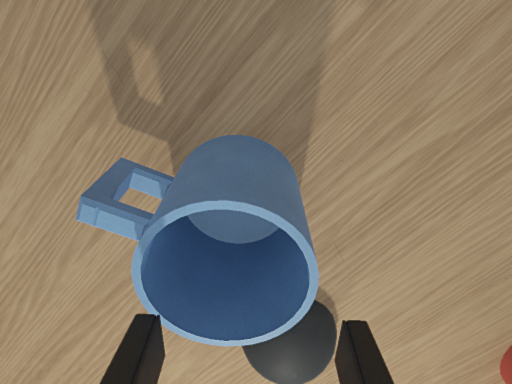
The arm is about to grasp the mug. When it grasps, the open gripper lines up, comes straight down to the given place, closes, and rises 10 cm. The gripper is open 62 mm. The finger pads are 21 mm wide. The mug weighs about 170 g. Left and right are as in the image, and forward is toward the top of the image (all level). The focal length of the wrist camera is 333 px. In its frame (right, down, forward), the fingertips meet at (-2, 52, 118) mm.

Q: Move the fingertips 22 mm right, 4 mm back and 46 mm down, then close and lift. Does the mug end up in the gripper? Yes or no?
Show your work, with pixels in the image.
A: Open fingertips: (234, 261) and (362, 265)
Their height above the table: 48 mm
Way in: clear.
The fingers overlap it by 28 mm from their tips.
Width at the pads: 10 mm
Once gripped, the pads press on it about 5° from head-on.
Weight: about 170 g
Center of mass: (222, 218), 40 mm horizontally from the middle of where it's gripped
The pads can hold that.
Answer: Yes
